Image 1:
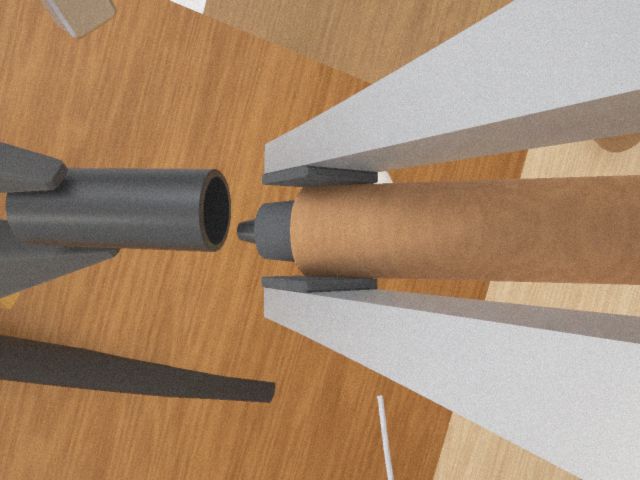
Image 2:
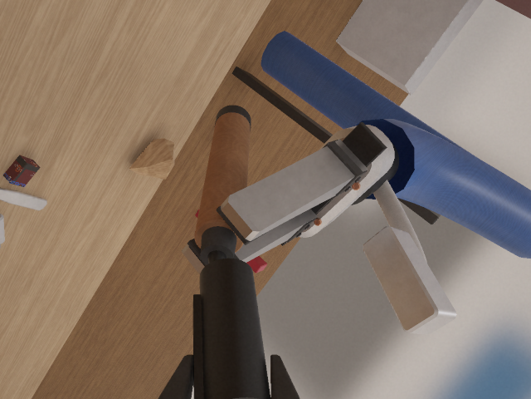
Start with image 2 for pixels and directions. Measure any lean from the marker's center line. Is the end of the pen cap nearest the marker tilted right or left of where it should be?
left
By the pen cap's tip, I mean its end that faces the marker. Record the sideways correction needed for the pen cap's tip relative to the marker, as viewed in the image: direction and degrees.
Right, 8°
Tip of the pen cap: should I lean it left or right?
Right.
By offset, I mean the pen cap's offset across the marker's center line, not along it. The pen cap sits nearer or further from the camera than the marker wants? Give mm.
Nearer, 3.0 mm.
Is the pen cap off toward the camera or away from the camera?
toward the camera
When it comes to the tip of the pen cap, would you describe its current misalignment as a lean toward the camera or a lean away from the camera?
Toward
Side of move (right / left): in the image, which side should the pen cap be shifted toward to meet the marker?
Left
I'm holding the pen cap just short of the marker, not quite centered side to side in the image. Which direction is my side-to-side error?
Rightward.
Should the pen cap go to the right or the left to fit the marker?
It should go to the left.
